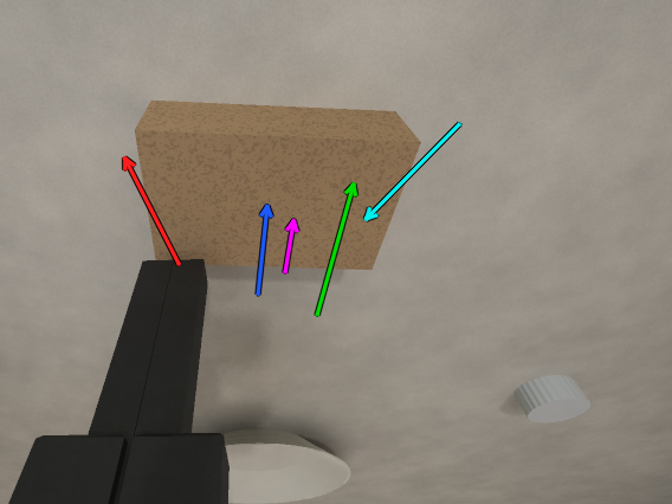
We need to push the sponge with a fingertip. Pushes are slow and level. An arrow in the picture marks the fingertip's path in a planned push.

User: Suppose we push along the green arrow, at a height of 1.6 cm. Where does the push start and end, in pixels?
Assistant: From [317, 314] to [353, 184]

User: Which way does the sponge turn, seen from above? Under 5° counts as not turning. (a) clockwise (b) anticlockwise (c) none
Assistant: b
